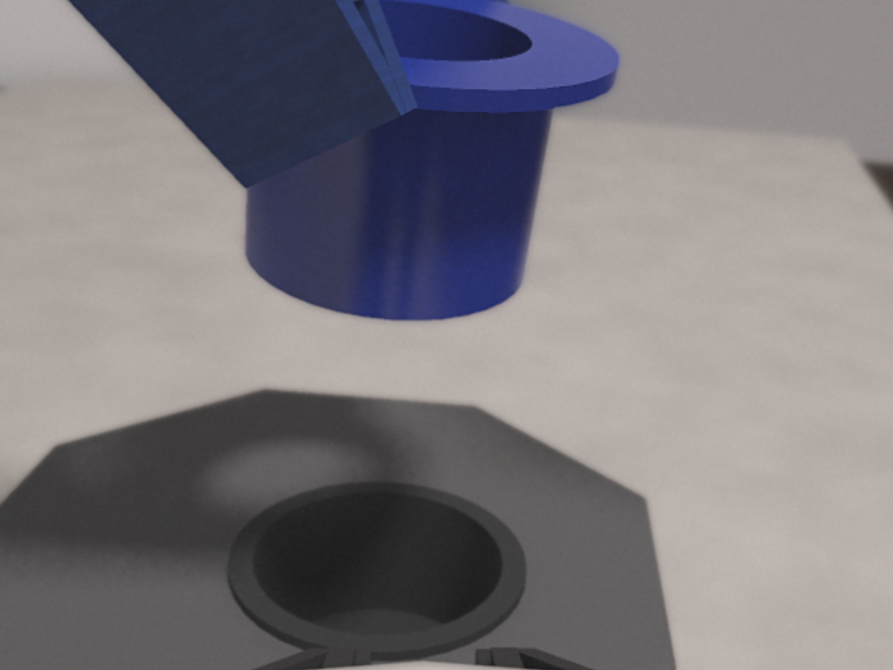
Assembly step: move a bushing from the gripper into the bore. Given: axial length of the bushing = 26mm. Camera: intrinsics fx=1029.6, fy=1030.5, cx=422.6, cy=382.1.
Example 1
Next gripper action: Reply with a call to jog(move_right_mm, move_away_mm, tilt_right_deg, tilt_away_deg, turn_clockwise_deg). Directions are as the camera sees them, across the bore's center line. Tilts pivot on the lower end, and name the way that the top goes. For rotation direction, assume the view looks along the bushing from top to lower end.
jog(0.0, 0.0, -4, 7, 0)

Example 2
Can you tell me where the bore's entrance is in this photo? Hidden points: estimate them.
(378, 555)

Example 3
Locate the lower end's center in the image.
(385, 254)

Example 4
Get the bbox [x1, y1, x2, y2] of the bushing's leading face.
[244, 201, 524, 321]

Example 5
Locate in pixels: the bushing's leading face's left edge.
(245, 241)

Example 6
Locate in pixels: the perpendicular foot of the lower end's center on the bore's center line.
(385, 255)

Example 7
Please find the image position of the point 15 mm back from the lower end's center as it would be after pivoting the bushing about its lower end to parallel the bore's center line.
(389, 124)
